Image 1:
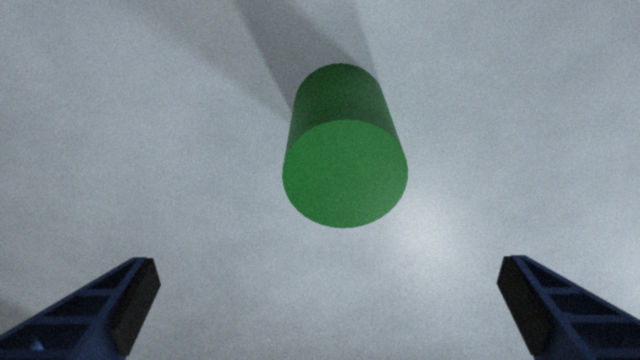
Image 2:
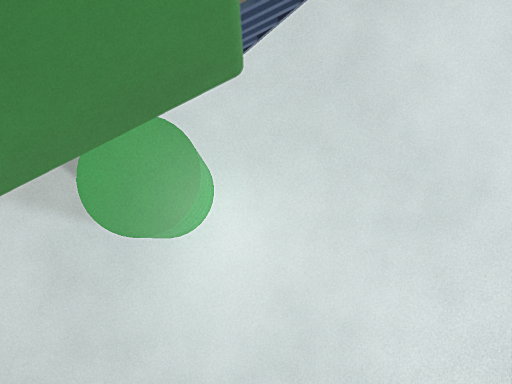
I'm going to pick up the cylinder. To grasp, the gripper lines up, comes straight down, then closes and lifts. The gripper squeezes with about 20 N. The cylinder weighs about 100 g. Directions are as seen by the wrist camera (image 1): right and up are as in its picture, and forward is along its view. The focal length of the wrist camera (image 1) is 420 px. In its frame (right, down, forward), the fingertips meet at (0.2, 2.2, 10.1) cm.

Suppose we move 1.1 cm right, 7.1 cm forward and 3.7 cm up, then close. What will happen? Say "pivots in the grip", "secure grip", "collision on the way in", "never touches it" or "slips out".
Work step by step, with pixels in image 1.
Open fingertips: (250, 144) and (451, 142)
Their height above the table: 4.6 cm
Way in: clear.
The fingers overlap it by 2.3 cm from their tips.
Width at the pads: 4.5 cm
Once gripped, the pads press on it head-on.
Weight: about 100 g
Center of mass: (341, 137), 0.3 cm horizontally from the middle of where it's gripped
The pads can hold that.
Answer: secure grip
